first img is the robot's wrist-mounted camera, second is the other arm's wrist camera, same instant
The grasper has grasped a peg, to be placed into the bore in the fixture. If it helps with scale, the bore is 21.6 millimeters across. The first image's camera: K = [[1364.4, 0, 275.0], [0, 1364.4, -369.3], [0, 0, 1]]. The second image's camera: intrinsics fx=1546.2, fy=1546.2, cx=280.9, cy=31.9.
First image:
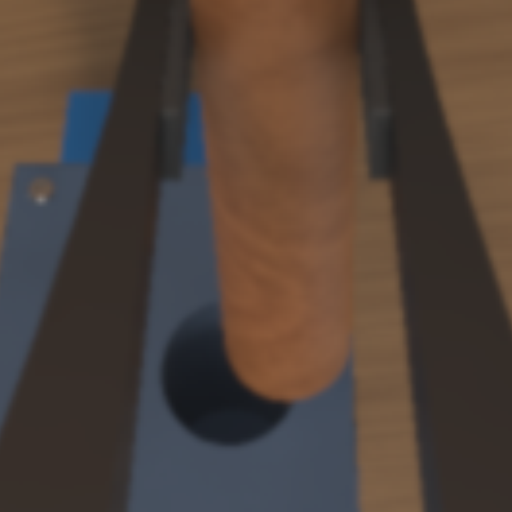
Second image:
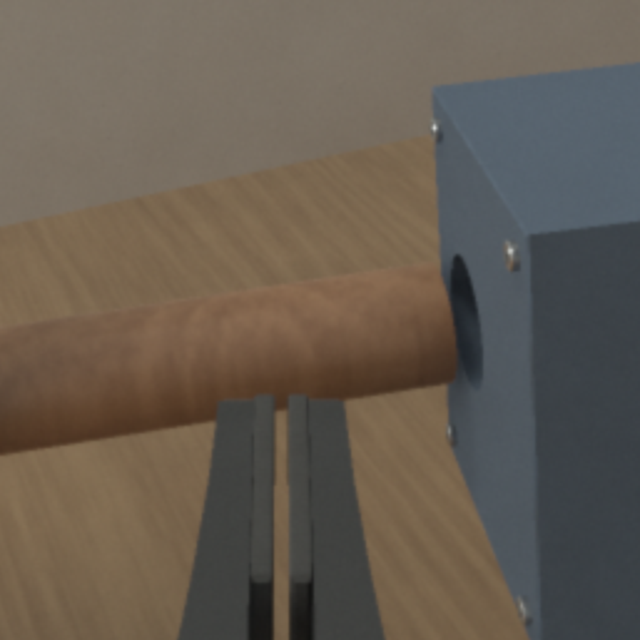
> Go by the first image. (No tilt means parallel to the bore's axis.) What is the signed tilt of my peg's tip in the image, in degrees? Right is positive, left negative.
2°
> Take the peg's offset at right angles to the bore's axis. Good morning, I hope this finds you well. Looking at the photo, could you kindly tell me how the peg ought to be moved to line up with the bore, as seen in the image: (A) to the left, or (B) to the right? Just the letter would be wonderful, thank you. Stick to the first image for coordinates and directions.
A
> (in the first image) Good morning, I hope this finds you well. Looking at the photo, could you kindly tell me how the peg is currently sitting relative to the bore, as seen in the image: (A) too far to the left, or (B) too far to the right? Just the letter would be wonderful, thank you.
B
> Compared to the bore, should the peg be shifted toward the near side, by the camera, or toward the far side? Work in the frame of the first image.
Toward the near side, 4.6 mm.
